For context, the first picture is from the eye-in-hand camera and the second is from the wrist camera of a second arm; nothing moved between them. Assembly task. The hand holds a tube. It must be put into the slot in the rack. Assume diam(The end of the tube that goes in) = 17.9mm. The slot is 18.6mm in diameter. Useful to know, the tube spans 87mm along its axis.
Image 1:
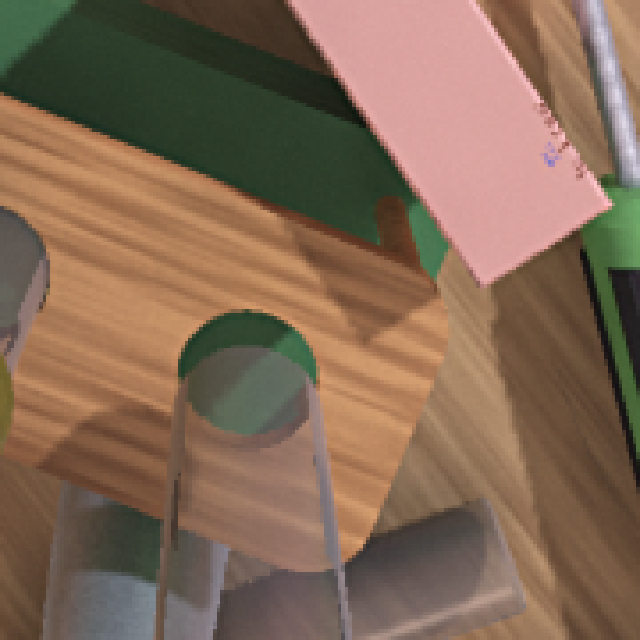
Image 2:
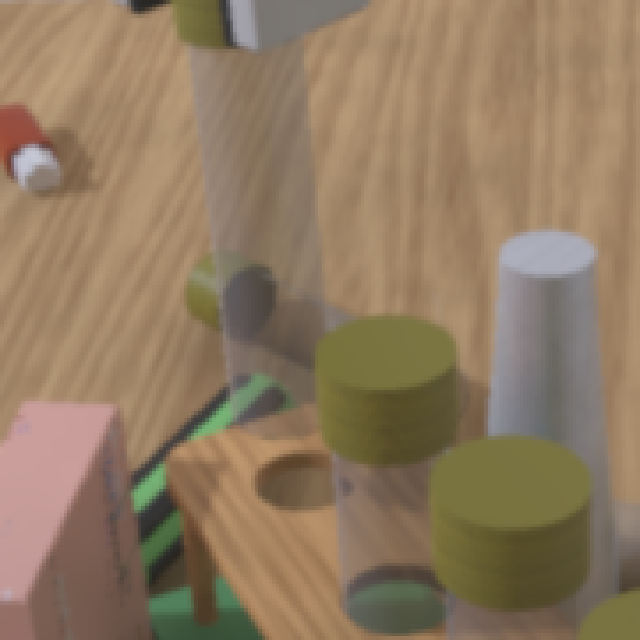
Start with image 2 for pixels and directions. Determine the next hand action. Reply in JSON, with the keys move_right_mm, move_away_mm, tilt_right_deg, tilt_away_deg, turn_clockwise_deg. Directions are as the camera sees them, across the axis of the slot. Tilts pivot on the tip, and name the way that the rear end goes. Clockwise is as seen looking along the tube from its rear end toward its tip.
{"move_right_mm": 2.6, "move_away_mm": 2.1, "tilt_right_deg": 1, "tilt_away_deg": -1, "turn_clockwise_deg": 0}
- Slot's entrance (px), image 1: (247, 380)
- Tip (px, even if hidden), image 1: (247, 415)
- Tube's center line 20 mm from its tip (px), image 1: (249, 510)
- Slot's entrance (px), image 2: (304, 480)
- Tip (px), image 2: (284, 415)
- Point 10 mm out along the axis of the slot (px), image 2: (300, 435)
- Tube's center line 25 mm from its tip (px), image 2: (271, 291)
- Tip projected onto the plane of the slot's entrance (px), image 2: (290, 488)
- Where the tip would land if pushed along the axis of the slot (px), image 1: (249, 355)
